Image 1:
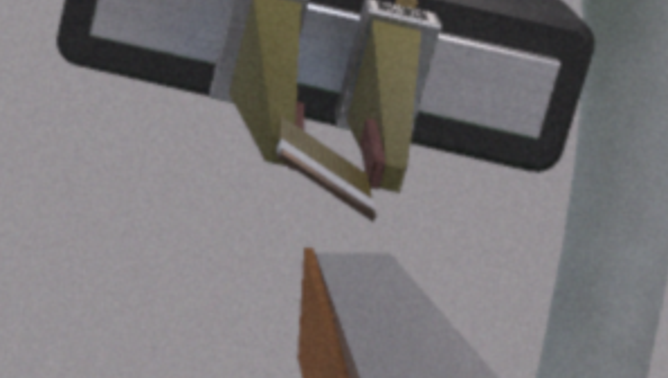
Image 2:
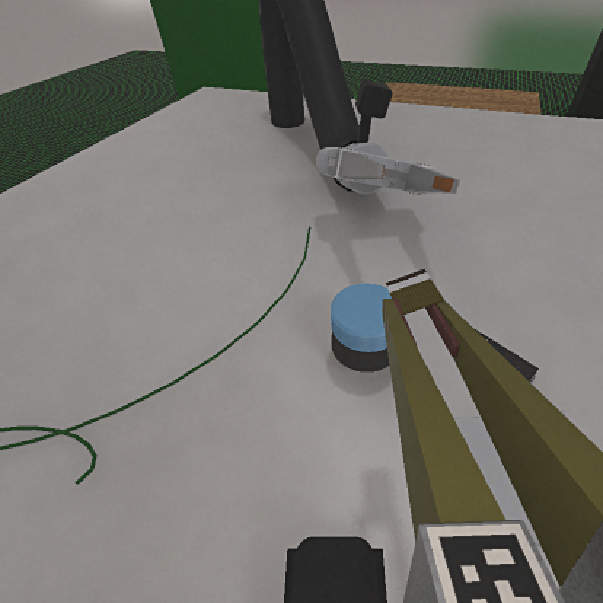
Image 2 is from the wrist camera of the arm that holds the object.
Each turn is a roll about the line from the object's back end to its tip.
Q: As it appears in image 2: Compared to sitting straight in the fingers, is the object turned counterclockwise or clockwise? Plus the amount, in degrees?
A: counterclockwise, 21°
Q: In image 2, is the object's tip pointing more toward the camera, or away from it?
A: away
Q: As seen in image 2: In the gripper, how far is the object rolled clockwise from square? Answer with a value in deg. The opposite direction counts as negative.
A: -21
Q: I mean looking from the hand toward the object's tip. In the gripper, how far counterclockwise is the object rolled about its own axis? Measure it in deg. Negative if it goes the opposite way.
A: +21
